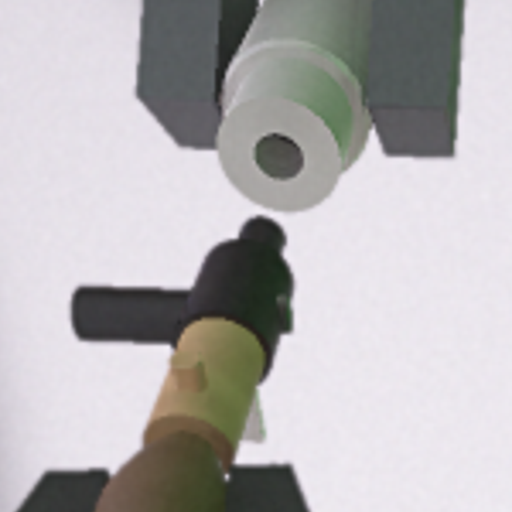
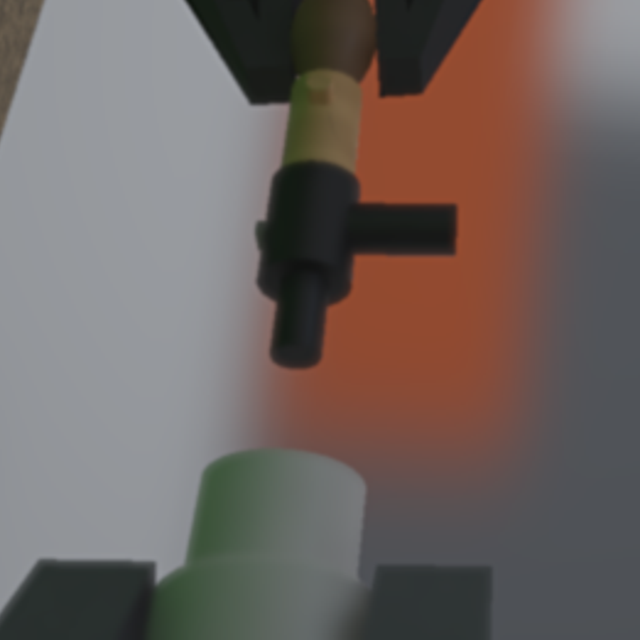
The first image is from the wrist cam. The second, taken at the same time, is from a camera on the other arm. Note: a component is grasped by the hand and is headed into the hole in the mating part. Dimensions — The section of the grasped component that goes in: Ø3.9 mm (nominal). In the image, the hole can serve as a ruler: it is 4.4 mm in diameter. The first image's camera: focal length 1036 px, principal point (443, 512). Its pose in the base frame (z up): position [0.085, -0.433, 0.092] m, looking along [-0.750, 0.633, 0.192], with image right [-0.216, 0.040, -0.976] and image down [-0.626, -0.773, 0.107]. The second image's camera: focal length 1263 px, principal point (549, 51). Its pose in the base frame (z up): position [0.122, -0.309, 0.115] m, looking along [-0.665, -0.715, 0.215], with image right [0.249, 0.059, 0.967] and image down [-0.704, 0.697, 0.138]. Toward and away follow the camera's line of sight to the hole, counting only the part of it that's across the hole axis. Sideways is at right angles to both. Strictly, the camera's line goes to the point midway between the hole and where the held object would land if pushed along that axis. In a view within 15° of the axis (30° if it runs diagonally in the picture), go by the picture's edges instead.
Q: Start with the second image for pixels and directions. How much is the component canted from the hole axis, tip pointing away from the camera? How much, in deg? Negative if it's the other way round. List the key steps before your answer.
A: Tip at (295, 357)
30 mm back along its center line: (331, 57)
If it were straight, that would be at (339, 62)
The difference has a component of 4.2 px towards the camera
At about 7.38 px/mm, that's 4.2 / 7.38 = 0.6 mm
Its tail end leans asin(0.6 / 30) = 1° that way, so its tip points away from the camera
Answer: 1
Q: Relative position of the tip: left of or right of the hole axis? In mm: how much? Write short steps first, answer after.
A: Tip at (295, 357), hole at (283, 485)
Gap along the axis ≈ 10.4 mm
Pushed straight in, it lands at (275, 492)
Its miss has a component of 7.6 px left
Scale that way ≈ 14.74 px/mm
Offset = 7.6 / 14.74 = 0.5 mm
Answer: 0.5 mm left
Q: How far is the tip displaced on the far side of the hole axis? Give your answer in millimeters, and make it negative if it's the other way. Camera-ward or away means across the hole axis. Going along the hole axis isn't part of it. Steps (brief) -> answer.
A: The second image: tip at (295, 357), hole at (283, 485)
The first image: tip at (263, 235), hole at (278, 157)
Let g be the gap along the axis, d the offset away from the second image's camera, and s the offset to the right in the second image
s ≈ -0.5 mm
In the second image it looks 9.1 mm out along the axis: 0.92 g - 0.4 d = 9.1
In the first image it looks 6.2 mm out along the axis: 0.53 g + 0.69 d + 0.49 s = 6.2
Solving: g = 10.5 mm, d = 1.3 mm
Answer: 1.3
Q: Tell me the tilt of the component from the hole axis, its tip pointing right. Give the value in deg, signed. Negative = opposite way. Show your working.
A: Tip at (295, 357)
30 mm back along its center line: (331, 57)
If it were straight, that would be at (339, 62)
The difference has a component of 8.9 px left
At about 11.16 px/mm, that's 8.9 / 11.16 = 0.8 mm
Its tail end leans asin(0.8 / 30) = 2° that way, so its tip points right
Answer: 2
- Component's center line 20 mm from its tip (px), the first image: (208, 392)
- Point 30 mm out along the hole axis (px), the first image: (191, 379)
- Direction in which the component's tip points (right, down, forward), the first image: [0.07, -0.73, 0.68]
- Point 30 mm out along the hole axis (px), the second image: (333, 144)
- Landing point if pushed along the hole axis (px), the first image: (288, 169)
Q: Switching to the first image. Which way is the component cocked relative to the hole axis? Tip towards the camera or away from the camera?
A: Away
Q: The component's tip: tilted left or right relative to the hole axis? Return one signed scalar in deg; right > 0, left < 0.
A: -1
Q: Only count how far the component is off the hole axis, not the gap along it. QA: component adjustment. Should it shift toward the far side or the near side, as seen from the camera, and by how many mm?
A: Near side, 0.7 mm
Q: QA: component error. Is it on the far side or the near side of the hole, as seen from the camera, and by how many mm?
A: Far side, 0.7 mm
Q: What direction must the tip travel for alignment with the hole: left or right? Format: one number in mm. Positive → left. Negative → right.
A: 1.1
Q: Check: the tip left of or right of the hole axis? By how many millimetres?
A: 1.1 mm right
